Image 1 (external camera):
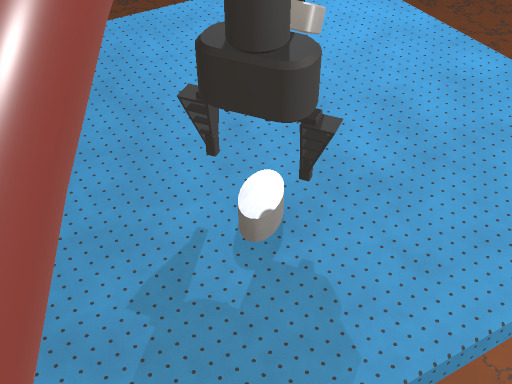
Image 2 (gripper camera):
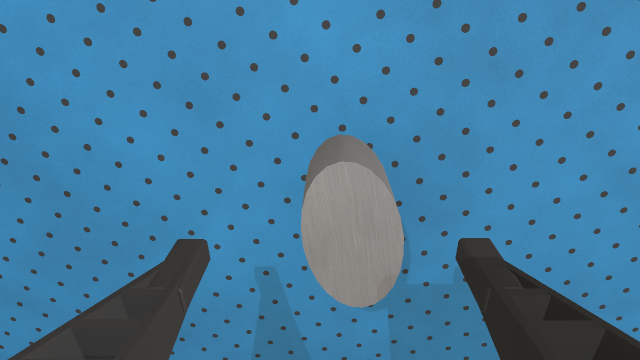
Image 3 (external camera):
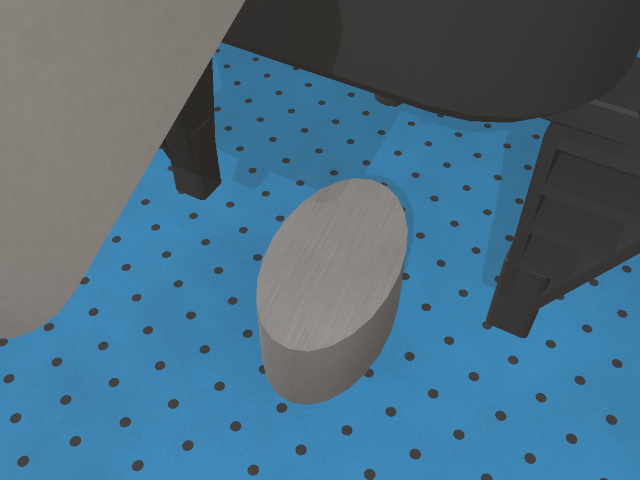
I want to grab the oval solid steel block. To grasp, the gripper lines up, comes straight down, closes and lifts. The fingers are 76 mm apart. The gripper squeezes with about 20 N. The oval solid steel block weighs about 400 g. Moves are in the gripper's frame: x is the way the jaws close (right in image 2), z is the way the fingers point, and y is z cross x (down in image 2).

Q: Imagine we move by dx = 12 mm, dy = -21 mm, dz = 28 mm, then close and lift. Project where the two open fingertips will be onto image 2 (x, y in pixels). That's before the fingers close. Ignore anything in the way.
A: [255, 153] and [473, 151]

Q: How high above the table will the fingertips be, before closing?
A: 19 mm

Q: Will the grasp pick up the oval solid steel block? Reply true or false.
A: false
